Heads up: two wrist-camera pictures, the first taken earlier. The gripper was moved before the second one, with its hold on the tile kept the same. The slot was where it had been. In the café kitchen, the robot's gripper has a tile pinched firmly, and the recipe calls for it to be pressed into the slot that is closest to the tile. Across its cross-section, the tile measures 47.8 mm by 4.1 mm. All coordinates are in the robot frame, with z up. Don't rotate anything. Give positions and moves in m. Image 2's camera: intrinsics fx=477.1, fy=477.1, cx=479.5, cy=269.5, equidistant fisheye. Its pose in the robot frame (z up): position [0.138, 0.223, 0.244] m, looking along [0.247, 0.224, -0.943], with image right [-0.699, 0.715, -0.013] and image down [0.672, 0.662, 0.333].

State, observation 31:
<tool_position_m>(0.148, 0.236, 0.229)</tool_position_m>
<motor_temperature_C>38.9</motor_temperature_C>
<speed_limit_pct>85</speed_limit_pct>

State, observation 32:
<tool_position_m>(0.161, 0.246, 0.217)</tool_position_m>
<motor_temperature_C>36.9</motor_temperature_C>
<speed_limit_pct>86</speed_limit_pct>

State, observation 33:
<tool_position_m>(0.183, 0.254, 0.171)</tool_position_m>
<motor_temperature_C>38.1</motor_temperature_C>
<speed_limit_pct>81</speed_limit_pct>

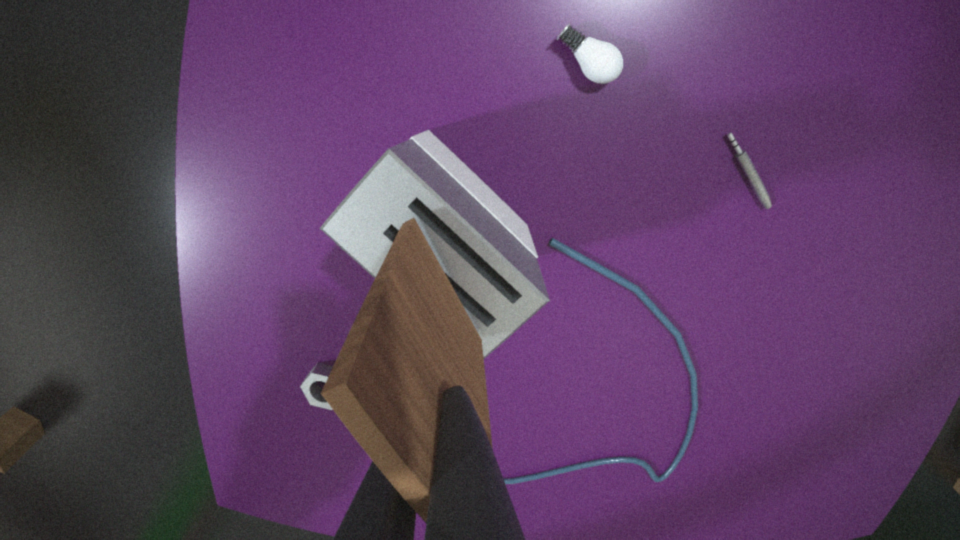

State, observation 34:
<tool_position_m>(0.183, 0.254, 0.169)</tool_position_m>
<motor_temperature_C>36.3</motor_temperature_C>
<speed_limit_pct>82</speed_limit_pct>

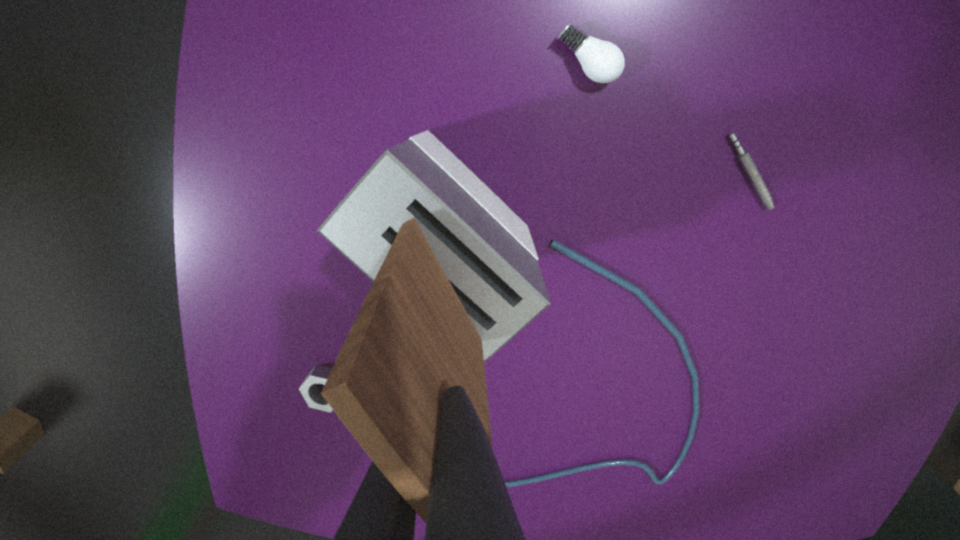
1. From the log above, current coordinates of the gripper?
(0.183, 0.254, 0.169)
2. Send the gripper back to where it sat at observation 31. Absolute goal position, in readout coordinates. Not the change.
(0.148, 0.236, 0.229)
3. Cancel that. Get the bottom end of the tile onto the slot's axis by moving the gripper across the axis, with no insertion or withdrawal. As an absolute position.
(0.183, 0.252, 0.169)
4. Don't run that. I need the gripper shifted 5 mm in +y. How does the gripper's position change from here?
(0.000, 0.005, 0.000)
